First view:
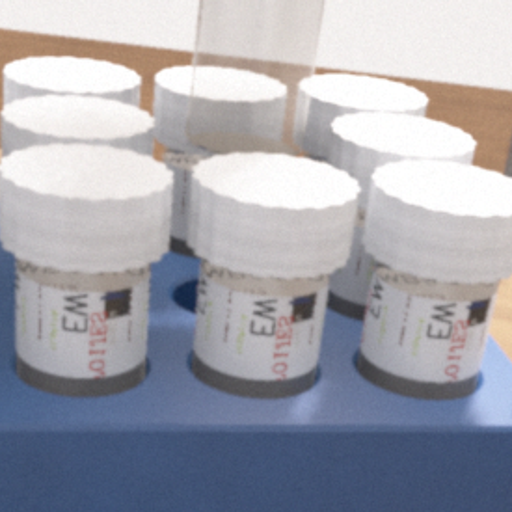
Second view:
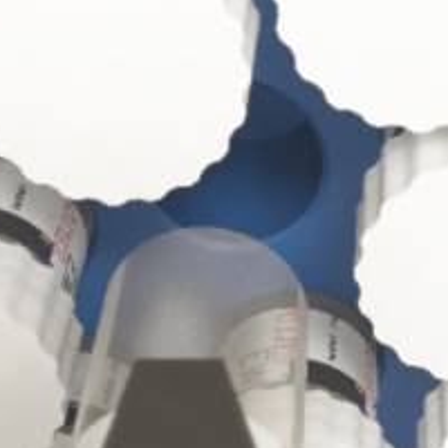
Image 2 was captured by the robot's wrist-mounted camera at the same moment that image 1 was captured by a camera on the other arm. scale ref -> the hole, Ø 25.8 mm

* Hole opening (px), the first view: [228, 295]
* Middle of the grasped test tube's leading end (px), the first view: [243, 145]
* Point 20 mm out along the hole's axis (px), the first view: [236, 212]
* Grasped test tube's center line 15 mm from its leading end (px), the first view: [252, 73]
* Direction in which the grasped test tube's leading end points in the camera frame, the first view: [-0.13, 0.87, 0.47]
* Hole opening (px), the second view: [230, 168]
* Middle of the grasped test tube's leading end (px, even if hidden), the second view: [206, 313]
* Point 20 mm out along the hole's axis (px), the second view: [217, 247]
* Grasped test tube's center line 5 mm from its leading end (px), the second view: [203, 335]
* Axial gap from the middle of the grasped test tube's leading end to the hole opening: 35 mm
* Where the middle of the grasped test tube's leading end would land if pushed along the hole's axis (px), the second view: [230, 168]
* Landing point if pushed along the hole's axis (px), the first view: [228, 295]
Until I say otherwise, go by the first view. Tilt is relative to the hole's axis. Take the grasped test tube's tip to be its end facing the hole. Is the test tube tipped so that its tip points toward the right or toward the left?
Its tip points toward the left.
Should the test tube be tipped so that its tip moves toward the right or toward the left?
Its tip should move toward the right.
